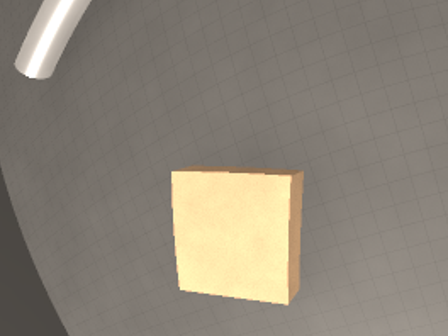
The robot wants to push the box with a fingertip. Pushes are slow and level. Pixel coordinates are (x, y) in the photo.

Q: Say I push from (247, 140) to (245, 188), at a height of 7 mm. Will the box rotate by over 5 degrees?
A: No.
